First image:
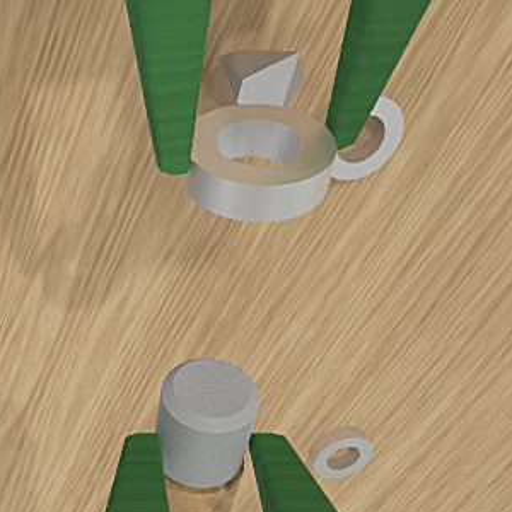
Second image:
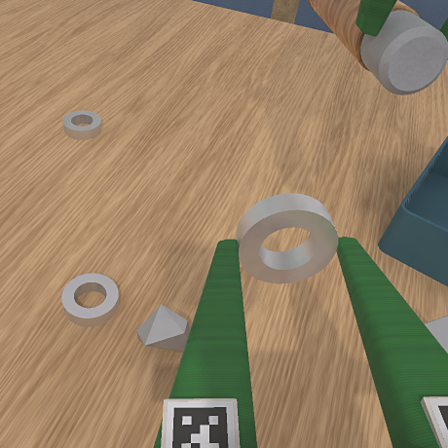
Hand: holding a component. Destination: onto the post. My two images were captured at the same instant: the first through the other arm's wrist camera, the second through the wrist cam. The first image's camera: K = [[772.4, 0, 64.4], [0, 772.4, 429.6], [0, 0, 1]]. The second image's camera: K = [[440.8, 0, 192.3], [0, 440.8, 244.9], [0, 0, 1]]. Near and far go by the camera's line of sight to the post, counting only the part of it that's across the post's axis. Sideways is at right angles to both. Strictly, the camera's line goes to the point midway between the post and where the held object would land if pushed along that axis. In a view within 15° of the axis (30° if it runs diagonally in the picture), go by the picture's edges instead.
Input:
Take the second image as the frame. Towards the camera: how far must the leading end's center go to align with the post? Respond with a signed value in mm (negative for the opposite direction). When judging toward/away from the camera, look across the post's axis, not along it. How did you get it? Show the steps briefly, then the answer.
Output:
The second image: leading end at (283, 231), post at (415, 64)
The first image: leading end at (253, 179), post at (211, 387)
Let g be the gap along the axis, d the offset away from the second image's camera, and s the offset to the right in the second image
s ≈ -56.3 mm
In the second image it looks 7.5 mm out along the axis: 0.5 g + 0.8 d + 0.33 s = 7.5
In the first image it looks -1.5 mm across the axis (right is positive): -0.89 d - 0.46 s = -1.5
Solving: g = 2.9 mm, d = 30.8 mm
So: 30.8
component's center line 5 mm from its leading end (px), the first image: (256, 160)
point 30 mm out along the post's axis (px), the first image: (240, 262)
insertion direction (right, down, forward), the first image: [0.00, 0.61, 0.79]
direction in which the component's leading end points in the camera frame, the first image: [0.04, 0.63, 0.78]
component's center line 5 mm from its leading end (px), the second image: (285, 240)
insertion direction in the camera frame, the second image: [0.01, -0.65, 0.76]
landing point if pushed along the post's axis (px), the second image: (281, 226)
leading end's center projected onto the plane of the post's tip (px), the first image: (250, 189)
